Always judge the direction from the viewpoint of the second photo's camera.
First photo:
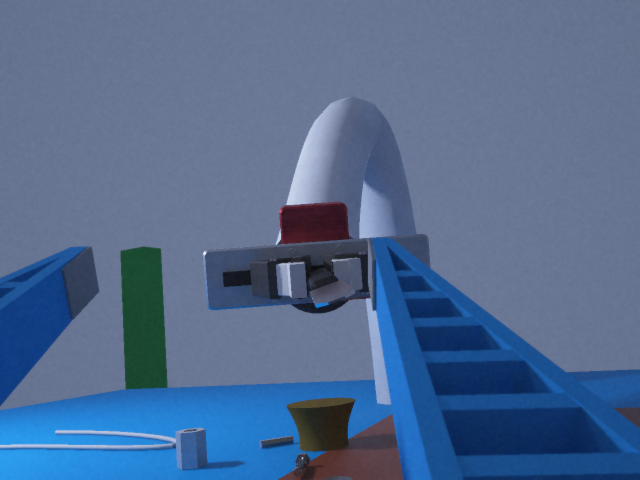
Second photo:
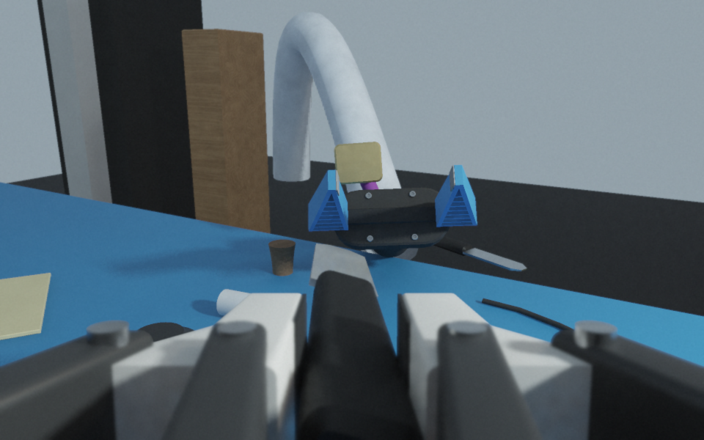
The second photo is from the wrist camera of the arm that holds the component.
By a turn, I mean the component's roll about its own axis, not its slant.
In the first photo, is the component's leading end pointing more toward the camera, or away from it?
Toward

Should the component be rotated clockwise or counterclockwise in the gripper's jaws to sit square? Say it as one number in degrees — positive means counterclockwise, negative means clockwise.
16.2
